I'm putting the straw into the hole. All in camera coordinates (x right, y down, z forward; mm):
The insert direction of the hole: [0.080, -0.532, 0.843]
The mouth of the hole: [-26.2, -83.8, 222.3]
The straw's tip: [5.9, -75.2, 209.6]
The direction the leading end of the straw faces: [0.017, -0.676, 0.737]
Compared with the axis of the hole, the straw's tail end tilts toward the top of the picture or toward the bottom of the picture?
Down

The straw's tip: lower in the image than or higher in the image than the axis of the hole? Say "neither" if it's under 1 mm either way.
neither

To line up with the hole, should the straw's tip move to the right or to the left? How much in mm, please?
Left, 33 mm

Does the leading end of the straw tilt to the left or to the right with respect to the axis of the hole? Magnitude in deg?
Left, 4 degrees
